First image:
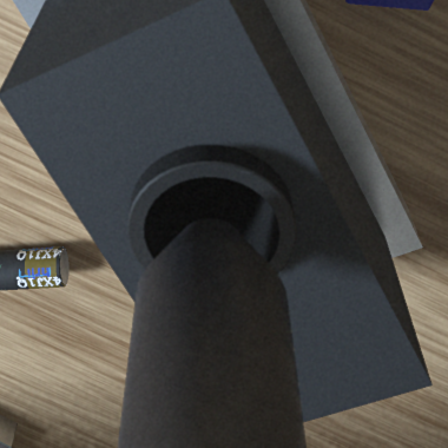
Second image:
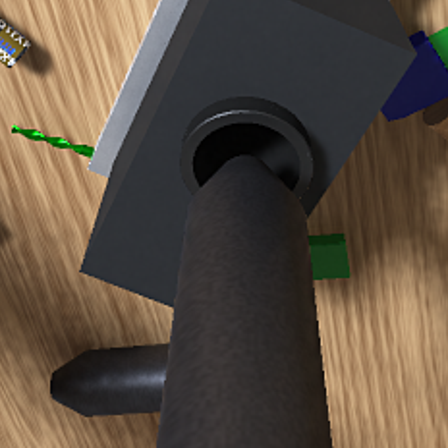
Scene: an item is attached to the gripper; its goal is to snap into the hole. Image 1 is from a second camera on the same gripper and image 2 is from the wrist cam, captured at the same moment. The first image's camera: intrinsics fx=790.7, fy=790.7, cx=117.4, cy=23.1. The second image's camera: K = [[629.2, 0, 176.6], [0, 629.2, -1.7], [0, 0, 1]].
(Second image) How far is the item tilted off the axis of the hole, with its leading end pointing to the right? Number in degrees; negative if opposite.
0
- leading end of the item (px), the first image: (210, 244)
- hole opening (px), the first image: (211, 233)
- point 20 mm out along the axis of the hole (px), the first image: (211, 296)
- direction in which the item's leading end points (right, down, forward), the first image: [0.10, -0.40, 0.91]
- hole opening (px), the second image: (246, 167)
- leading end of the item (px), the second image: (246, 175)
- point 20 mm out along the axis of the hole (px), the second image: (245, 217)
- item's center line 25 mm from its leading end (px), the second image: (245, 242)
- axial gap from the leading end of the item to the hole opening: 0.0036 m
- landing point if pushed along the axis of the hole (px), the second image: (246, 167)
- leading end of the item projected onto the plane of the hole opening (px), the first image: (210, 233)
